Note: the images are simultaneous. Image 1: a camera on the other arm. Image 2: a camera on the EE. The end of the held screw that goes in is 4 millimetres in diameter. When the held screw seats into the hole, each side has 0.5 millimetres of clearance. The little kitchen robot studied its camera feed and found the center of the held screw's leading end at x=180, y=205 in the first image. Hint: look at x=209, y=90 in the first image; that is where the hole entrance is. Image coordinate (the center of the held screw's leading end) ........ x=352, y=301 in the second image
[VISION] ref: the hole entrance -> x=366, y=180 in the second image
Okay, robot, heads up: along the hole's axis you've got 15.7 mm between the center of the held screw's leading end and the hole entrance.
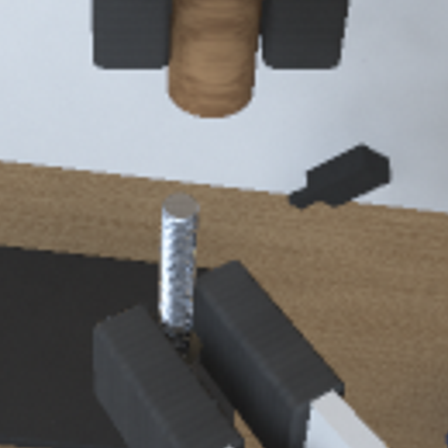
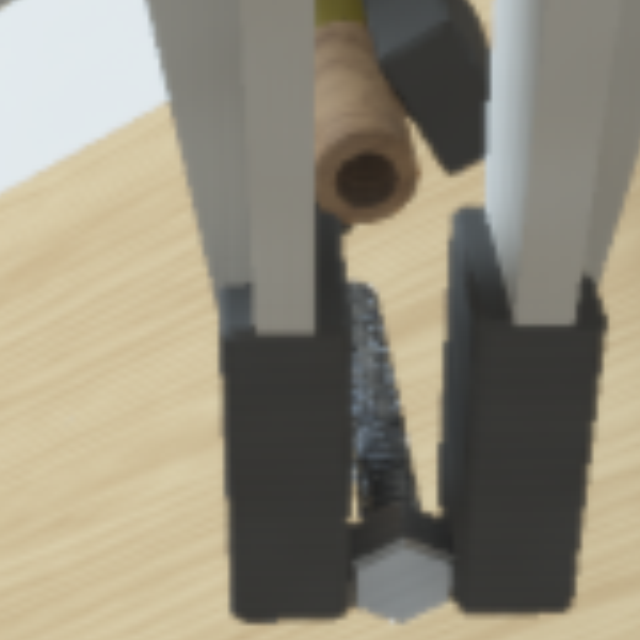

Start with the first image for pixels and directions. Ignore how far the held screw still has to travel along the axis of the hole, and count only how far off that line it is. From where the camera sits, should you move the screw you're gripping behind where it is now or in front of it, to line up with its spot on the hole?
Behind
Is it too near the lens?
Yes
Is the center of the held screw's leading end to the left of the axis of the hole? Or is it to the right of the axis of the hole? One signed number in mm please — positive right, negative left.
-2.4
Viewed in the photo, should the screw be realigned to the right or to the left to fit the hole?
Right
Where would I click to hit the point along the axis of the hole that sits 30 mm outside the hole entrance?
x=197, y=280
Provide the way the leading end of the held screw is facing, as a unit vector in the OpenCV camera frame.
[0.00, -0.79, -0.62]
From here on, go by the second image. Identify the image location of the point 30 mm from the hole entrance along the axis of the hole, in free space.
x=417, y=424
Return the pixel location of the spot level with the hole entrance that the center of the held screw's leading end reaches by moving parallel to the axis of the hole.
x=331, y=185
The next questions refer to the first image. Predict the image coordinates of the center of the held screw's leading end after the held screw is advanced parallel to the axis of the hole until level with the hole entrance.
x=185, y=98
